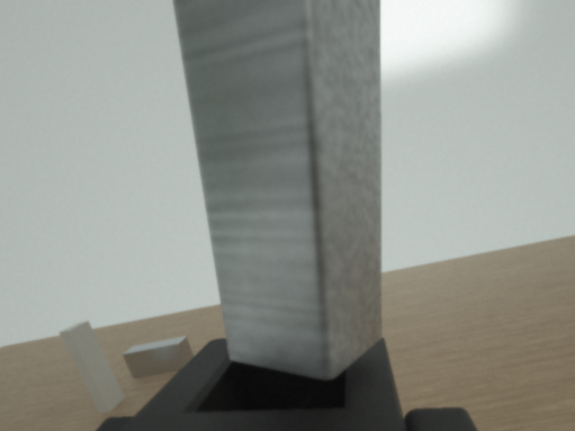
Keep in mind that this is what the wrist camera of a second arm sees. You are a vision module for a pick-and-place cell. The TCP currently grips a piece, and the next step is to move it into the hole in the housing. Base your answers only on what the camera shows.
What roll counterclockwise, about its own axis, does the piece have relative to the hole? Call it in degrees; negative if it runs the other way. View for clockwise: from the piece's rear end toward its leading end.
-27
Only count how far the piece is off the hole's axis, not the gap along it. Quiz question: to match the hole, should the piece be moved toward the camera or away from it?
Toward it
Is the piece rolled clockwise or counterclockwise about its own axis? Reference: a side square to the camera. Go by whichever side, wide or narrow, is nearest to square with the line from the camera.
clockwise
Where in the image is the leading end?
(309, 346)
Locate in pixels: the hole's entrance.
(281, 373)
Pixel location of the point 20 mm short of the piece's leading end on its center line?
(297, 182)
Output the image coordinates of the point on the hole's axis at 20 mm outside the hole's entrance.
(263, 206)
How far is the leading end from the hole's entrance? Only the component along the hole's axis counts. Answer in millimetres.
2.4 mm
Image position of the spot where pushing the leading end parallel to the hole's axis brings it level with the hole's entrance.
(311, 363)
